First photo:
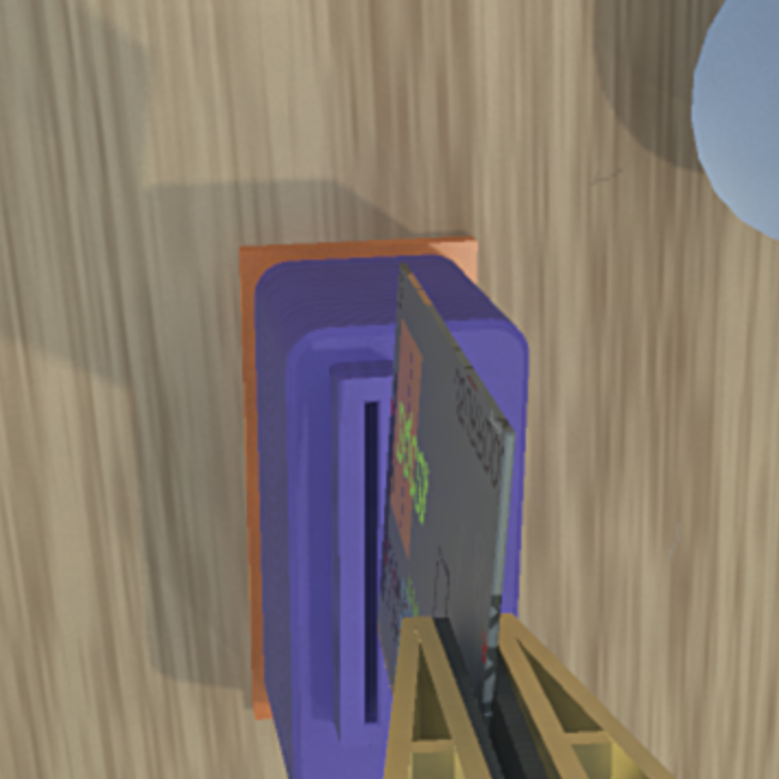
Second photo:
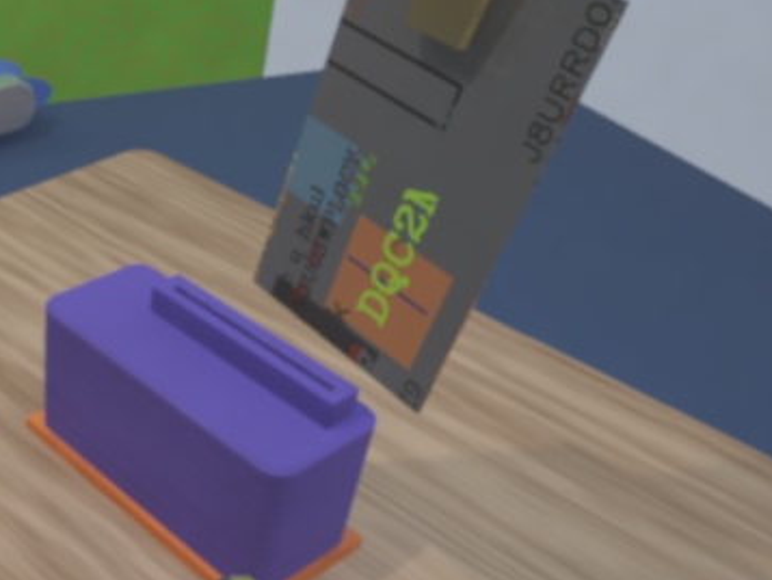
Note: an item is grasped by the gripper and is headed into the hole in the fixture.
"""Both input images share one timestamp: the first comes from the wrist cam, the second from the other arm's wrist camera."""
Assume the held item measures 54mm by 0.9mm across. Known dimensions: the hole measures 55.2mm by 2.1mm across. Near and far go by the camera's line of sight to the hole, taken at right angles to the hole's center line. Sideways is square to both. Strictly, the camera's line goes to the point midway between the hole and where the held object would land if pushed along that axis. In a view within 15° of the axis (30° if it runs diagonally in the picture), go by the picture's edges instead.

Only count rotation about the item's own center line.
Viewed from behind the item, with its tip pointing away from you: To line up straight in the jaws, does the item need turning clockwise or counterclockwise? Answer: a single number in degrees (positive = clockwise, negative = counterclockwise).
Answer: -4
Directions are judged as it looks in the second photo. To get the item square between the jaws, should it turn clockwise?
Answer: No
